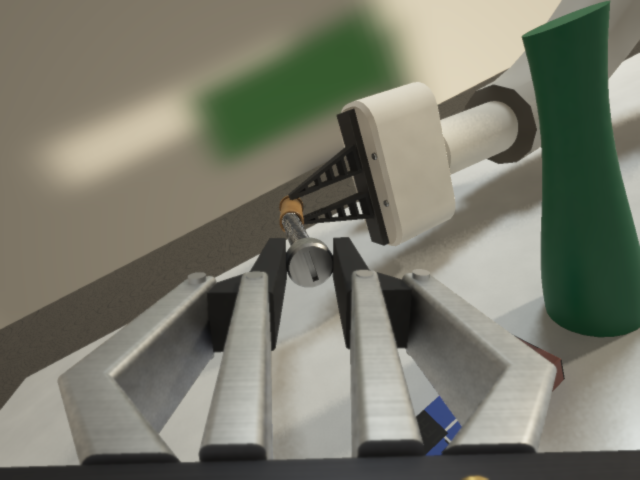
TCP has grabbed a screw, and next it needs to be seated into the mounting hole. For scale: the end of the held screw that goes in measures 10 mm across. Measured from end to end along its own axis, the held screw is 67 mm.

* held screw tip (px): (290,220)
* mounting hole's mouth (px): (291,222)
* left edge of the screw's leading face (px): (282,221)
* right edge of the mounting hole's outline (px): (301,222)
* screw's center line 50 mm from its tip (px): (304,251)
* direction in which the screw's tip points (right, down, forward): [-0.20, -0.31, 0.93]
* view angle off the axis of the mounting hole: 14.4°
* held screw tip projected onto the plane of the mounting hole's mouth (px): (290,219)
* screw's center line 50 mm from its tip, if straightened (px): (290,248)
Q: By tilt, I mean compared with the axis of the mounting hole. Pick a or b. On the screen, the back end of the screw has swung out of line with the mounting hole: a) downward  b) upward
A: a
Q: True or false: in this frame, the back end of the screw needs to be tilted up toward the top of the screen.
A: True
